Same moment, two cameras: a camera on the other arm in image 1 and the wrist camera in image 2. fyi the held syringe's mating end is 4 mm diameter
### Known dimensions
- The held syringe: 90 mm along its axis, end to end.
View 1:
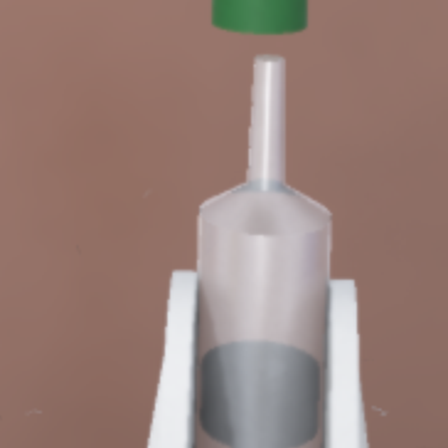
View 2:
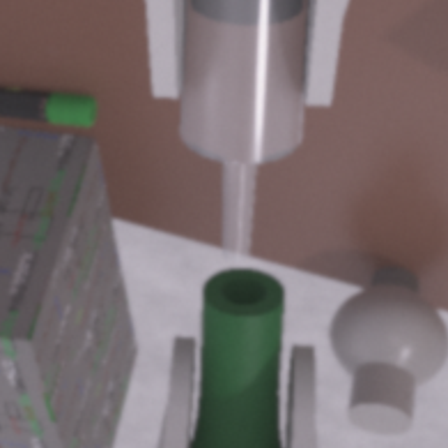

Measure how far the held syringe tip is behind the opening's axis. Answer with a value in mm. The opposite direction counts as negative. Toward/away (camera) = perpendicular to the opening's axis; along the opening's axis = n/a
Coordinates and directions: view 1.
1.9

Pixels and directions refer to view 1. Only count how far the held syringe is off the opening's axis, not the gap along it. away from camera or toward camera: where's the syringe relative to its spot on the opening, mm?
away from camera, 1.9 mm

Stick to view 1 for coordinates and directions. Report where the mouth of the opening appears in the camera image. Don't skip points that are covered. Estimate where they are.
(259, 24)

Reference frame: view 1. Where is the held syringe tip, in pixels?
(269, 58)

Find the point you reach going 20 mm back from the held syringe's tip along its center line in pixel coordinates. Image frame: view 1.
(264, 246)

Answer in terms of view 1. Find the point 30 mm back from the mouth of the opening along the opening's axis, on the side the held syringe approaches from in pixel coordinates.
(251, 310)

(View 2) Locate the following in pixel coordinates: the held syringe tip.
(236, 254)

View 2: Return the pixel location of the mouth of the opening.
(243, 291)

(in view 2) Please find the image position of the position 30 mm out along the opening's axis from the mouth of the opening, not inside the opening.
(254, 64)

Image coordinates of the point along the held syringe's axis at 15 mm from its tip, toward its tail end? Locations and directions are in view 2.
(240, 143)

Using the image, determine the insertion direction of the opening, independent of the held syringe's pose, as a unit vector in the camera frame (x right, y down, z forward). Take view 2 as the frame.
[-0.03, 0.93, 0.36]

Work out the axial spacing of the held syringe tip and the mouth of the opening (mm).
3.9

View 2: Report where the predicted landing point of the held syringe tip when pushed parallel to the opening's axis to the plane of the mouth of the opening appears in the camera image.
(234, 281)

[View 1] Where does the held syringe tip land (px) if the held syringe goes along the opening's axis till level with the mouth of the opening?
(270, 21)

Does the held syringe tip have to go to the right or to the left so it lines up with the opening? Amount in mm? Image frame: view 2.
1.1 mm right
